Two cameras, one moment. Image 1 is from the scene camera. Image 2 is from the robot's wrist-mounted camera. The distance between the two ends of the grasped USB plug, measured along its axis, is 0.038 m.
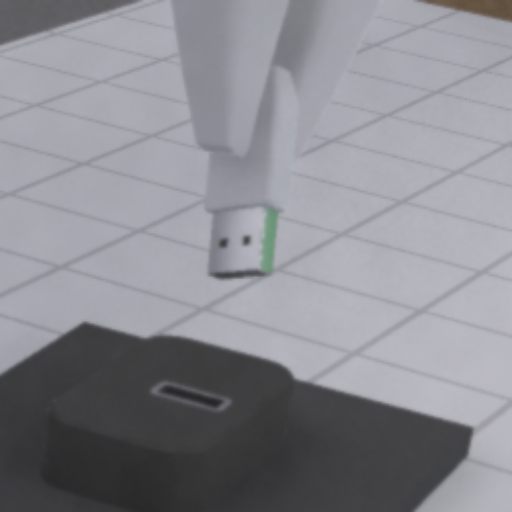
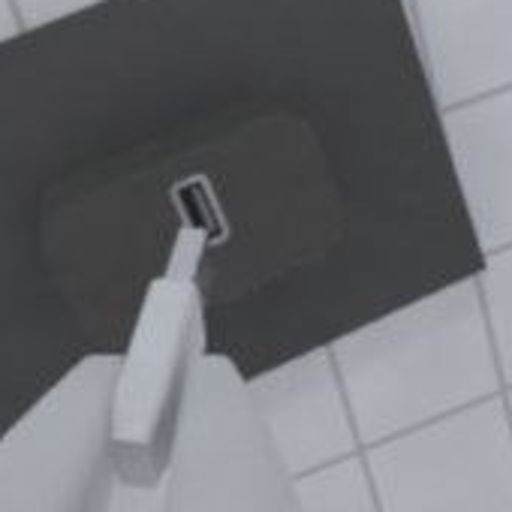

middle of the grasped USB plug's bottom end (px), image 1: (239, 275)
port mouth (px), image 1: (191, 396)
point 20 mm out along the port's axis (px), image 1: (205, 296)
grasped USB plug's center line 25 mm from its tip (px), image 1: (252, 141)
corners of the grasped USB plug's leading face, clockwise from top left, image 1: (206, 275), (258, 269), (273, 275), (220, 280)
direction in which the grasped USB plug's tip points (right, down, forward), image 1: [-0.10, 0.99, -0.03]
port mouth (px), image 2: (200, 212)
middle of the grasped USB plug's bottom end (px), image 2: (197, 252)
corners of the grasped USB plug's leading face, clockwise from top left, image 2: (180, 226), (207, 228), (213, 278), (186, 275)
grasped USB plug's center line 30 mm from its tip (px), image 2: (148, 414)
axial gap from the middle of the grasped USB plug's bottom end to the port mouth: 25 mm
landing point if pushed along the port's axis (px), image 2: (177, 196)
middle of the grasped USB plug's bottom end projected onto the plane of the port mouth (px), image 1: (220, 399)

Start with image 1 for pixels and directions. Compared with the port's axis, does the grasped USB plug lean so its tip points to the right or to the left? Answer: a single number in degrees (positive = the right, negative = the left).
3

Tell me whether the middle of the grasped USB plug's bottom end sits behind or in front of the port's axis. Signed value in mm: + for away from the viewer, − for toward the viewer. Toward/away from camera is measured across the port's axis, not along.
1

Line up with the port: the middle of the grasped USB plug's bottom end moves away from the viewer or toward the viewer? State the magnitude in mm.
toward, 1 mm

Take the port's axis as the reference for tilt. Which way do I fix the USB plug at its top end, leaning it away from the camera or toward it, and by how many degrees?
Toward the camera, 32°

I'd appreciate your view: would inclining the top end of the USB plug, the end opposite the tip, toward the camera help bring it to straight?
Yes

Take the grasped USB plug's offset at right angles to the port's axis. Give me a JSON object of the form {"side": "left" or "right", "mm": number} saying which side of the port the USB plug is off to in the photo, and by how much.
{"side": "right", "mm": 6}

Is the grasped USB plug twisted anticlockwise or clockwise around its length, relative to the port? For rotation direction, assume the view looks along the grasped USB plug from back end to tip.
clockwise

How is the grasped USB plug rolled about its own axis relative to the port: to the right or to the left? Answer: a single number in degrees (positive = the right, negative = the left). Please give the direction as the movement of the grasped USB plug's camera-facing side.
-18
